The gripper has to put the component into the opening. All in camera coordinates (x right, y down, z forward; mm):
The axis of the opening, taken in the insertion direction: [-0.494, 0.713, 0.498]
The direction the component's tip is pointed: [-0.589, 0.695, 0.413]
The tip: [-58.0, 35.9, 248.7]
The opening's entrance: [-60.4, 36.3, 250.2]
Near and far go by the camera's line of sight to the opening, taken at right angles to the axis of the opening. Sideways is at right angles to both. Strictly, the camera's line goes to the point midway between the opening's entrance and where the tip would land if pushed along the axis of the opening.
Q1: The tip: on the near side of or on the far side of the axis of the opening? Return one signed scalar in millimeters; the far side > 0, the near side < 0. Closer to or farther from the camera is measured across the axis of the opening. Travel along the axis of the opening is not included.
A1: -0.7

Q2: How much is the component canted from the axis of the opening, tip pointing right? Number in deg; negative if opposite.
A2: -6

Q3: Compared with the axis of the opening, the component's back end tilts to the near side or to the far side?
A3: Far side

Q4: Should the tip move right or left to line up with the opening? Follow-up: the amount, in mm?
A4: Left, 1.7 mm
